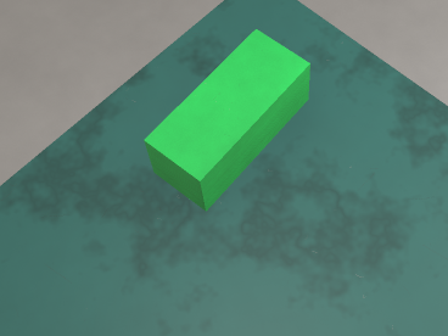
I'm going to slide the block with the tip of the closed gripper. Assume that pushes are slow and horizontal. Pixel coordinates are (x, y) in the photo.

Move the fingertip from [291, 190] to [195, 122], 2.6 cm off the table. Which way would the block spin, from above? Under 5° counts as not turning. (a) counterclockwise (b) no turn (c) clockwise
c
